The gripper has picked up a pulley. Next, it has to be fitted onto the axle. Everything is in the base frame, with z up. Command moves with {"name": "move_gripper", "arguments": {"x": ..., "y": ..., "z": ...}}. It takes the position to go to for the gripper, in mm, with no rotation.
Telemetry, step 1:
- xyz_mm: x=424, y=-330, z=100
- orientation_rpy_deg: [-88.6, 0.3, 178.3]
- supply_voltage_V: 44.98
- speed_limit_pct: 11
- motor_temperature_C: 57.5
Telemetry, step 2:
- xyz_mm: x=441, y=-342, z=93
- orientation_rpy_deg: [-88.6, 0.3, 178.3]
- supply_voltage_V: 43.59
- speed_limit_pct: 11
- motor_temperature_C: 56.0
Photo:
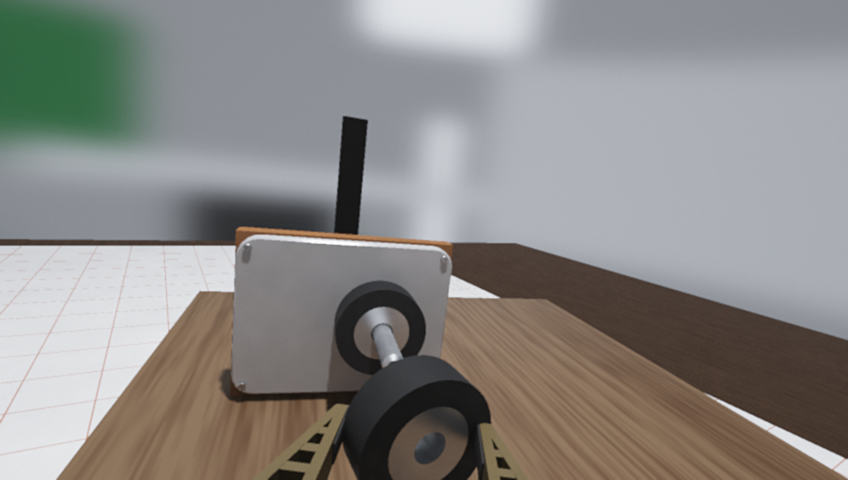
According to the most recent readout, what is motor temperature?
56.0 C
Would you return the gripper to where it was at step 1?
{"name": "move_gripper", "arguments": {"x": 424, "y": -330, "z": 100}}
